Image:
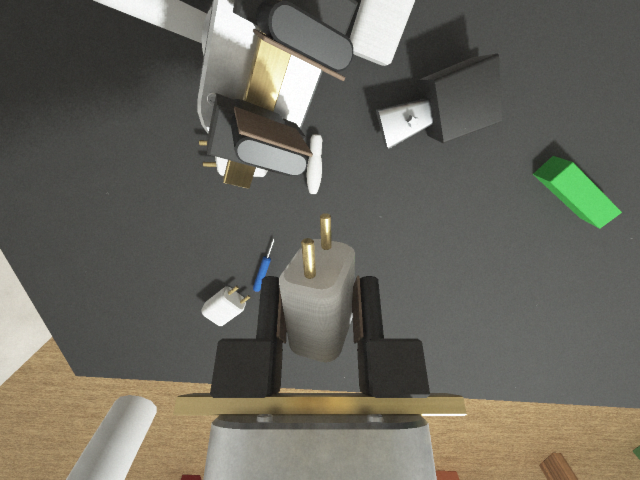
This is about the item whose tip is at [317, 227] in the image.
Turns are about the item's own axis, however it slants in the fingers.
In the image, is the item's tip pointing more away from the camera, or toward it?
toward
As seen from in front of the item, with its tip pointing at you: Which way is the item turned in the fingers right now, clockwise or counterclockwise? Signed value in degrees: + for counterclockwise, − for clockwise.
-20
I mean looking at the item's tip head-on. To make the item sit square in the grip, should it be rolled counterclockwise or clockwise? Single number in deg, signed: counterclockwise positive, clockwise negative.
20
